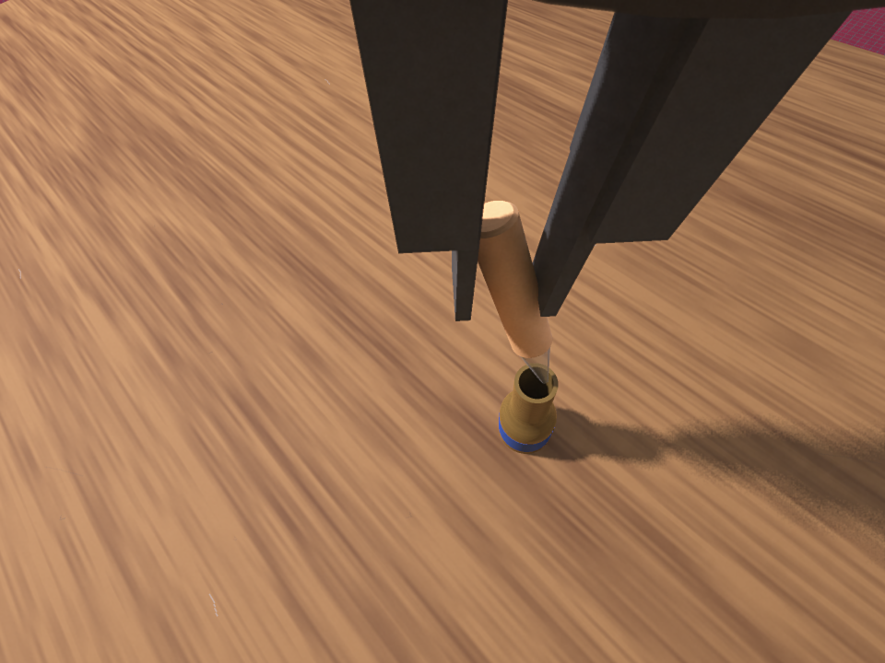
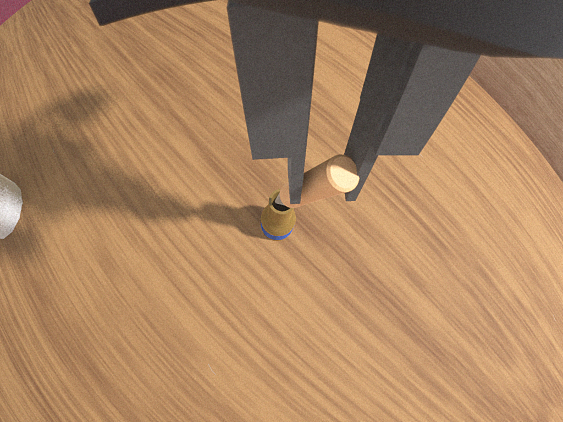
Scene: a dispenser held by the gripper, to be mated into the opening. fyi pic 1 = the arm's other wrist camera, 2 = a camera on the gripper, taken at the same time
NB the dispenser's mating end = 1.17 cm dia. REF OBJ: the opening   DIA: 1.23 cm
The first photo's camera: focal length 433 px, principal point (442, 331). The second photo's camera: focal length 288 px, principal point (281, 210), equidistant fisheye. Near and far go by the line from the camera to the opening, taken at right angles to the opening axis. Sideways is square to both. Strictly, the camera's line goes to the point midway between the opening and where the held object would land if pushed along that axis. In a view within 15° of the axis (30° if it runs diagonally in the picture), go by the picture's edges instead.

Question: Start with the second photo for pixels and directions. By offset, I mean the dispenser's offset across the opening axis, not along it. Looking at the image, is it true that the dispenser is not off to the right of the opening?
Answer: Yes

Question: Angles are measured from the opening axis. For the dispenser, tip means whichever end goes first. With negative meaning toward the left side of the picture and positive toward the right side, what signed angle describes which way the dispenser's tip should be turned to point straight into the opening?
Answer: +16°

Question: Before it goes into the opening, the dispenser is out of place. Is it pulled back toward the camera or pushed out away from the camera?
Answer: Pulled back

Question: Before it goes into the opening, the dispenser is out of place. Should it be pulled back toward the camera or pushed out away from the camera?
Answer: Pushed out

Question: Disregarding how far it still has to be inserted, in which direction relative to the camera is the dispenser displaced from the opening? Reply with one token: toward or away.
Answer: toward

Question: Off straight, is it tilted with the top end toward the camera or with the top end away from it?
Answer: Top toward
